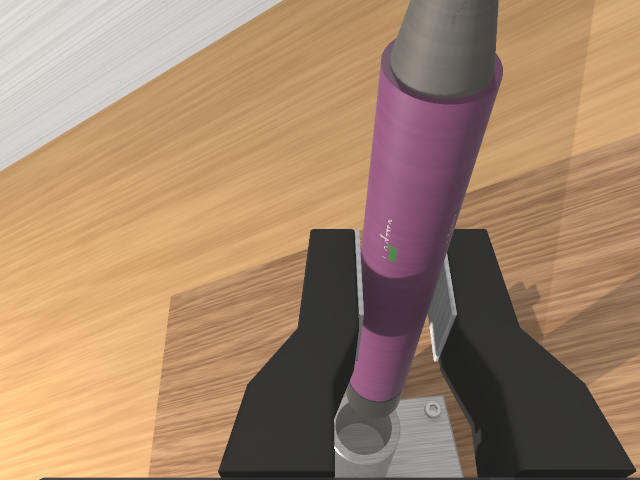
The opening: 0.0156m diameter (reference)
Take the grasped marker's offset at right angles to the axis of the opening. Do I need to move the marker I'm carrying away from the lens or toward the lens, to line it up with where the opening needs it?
I need to move it toward the lens.
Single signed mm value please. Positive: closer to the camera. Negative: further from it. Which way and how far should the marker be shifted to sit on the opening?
7.4
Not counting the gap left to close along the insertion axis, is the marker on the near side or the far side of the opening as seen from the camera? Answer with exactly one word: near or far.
far
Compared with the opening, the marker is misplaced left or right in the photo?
Right
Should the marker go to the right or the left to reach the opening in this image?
The left
